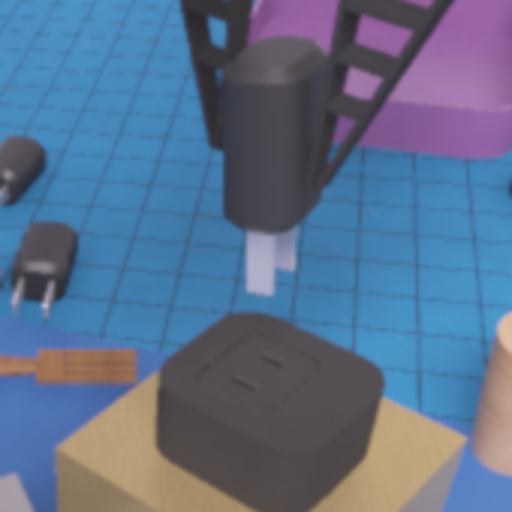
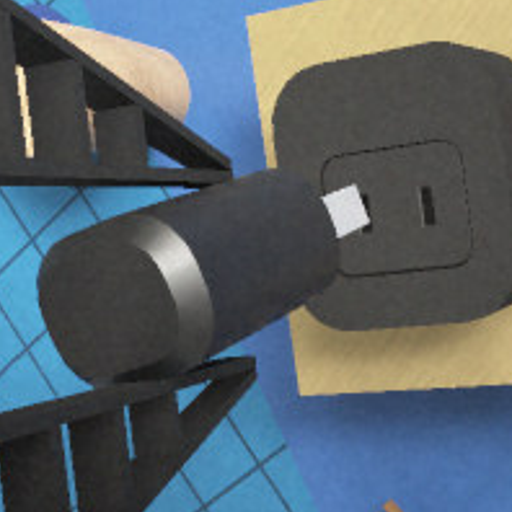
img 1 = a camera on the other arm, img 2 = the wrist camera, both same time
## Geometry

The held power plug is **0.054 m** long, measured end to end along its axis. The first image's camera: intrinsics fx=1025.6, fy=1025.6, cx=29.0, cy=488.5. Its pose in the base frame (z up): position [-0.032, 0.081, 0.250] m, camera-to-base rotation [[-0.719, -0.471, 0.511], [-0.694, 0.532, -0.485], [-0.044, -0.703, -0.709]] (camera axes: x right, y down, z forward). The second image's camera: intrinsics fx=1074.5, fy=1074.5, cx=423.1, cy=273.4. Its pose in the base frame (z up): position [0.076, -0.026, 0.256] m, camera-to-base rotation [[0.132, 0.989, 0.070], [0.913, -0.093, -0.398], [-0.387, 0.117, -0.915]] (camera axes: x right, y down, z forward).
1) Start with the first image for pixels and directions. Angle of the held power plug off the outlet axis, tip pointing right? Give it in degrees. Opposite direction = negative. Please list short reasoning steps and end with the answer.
Tip at (270, 280)
50 mm back along its center line: (275, 69)
If it were straight, that would be at (300, 76)
The difference has a component of 26.5 px left
At about 4.89 px/mm, that's 26.5 / 4.89 = 5.4 mm
Its back end leans asin(5.4 / 50) = 6° that way, so its tip points right
Final answer: 6
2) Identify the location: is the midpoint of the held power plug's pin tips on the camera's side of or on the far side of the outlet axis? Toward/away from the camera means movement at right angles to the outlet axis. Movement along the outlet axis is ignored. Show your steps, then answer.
The first image: tip at (270, 280), outlet at (258, 371)
The second image: tip at (325, 216), outlet at (394, 210)
Let g be the gap along the axis, d the offset away from the first image's camera, and s the offset to the right in the first image
s ≈ -0.1 mm
In the first image it looks 21.9 mm out along the axis: 0.79 g + 0.62 d = 21.9
In the second image it looks -0.6 mm across the axis (down is positive): 0.48 d - 0.88 s = -0.6
Solving: g = 28.8 mm, d = -1.4 mm
Final answer: camera's side
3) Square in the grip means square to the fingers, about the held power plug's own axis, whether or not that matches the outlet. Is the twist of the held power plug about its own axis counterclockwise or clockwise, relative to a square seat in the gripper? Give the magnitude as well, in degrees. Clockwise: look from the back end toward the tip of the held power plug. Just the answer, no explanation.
counterclockwise, 11°
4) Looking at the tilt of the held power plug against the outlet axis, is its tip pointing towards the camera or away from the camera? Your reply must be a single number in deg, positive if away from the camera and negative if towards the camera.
-4
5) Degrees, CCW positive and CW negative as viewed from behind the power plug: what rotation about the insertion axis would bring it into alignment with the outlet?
-11°
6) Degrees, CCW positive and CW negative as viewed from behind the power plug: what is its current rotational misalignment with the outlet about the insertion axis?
11°
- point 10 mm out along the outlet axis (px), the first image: (262, 340)
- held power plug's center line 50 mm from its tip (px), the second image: (127, 303)
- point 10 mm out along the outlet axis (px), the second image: (371, 214)
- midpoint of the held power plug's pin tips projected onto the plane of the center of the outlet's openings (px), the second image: (401, 205)
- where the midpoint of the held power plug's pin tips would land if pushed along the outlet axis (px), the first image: (257, 375)
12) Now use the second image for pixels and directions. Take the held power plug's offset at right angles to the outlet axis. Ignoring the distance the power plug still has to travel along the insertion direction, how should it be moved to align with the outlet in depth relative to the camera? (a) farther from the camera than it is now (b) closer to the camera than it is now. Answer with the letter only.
a
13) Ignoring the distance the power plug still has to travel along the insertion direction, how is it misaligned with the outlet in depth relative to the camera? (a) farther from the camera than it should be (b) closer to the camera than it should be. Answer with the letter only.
b
